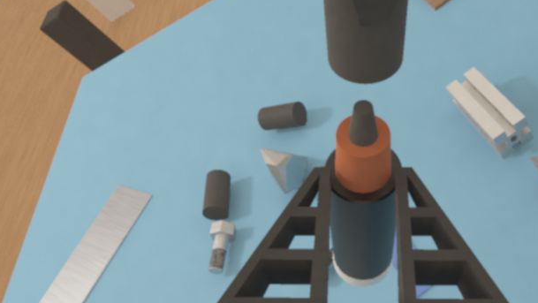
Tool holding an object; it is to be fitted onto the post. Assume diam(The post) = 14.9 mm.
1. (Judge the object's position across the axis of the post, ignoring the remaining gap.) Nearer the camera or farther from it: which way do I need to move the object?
Nearer the camera.
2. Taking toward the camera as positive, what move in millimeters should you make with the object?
13 mm
